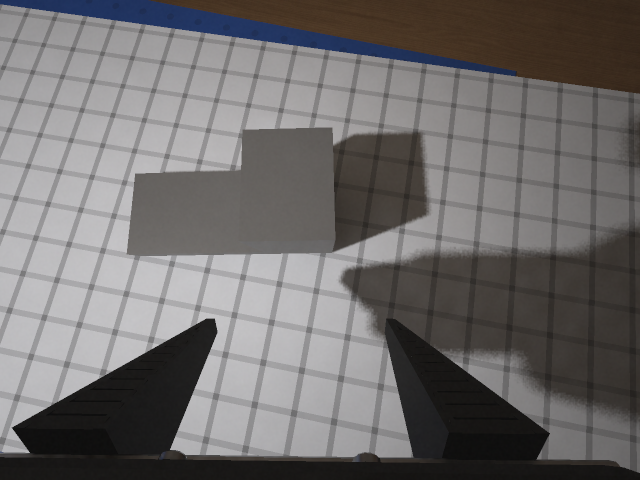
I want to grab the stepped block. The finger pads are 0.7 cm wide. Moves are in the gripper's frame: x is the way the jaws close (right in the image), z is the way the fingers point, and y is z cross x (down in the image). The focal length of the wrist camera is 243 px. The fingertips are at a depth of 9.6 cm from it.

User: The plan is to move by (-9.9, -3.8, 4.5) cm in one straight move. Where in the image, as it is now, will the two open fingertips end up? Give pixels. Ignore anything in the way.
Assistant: (51, 208) and (178, 207)

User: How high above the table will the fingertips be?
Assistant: 3.5 cm

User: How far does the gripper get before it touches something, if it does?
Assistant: About 6.6 cm
